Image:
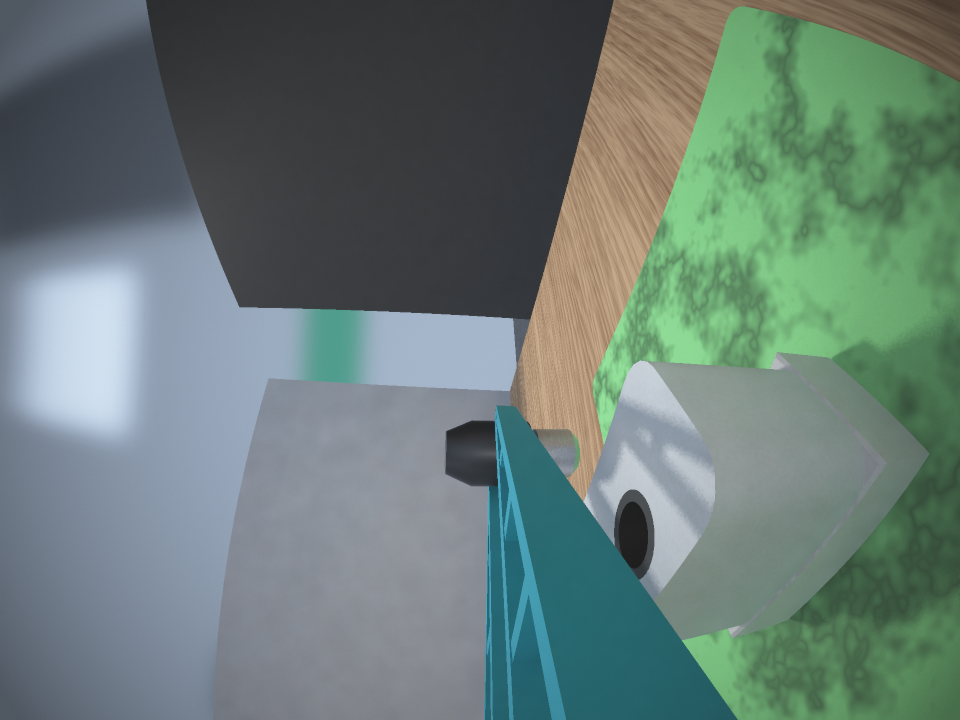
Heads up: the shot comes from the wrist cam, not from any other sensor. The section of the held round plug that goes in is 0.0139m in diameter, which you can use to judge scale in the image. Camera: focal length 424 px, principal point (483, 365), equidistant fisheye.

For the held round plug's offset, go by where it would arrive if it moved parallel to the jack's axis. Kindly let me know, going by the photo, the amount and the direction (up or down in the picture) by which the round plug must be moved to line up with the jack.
Down, 20 mm
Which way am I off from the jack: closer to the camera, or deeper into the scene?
Deeper into the scene.
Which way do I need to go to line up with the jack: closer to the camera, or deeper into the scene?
Closer to the camera.
